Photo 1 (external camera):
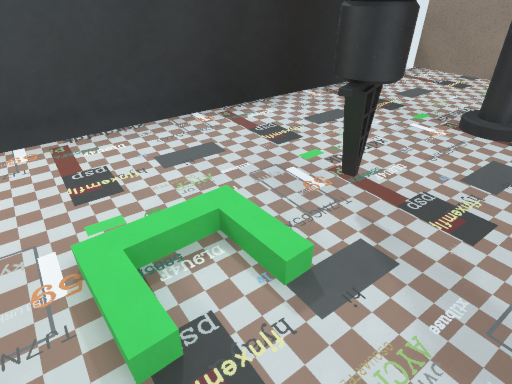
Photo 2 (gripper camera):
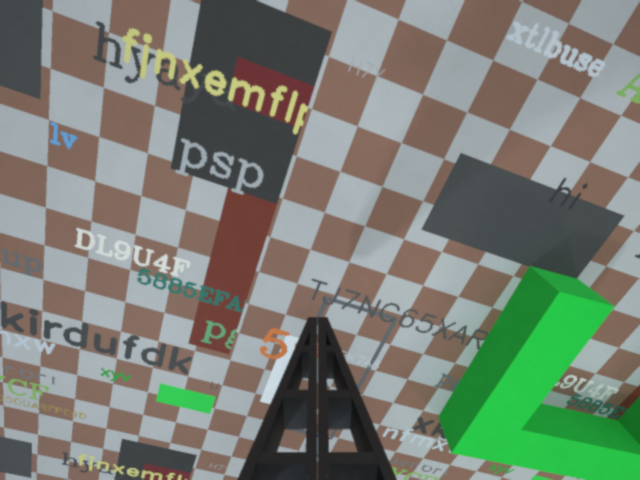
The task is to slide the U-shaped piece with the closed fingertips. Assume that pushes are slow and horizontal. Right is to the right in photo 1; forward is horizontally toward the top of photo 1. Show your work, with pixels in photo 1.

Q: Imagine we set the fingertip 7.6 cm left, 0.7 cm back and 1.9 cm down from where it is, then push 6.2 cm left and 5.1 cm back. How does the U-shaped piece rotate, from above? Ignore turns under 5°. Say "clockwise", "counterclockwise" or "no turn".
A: Center of mass: [186, 249]
Path: [274, 192] to [207, 222]
Looking along the push, its line passes 1.8 cm right of the center of mass.
Pushing on the right turns it counterclockwise.
Answer: counterclockwise
